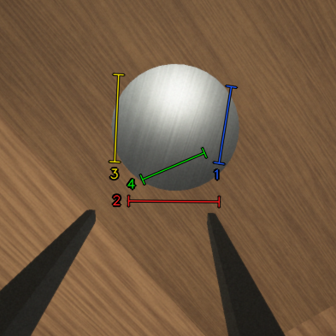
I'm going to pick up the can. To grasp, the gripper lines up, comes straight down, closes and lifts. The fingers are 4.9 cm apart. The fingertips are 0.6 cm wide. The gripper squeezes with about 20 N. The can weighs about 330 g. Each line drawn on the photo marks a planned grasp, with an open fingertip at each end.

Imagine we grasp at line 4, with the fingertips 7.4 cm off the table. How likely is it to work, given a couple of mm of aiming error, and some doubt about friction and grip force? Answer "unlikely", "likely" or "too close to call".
unlikely
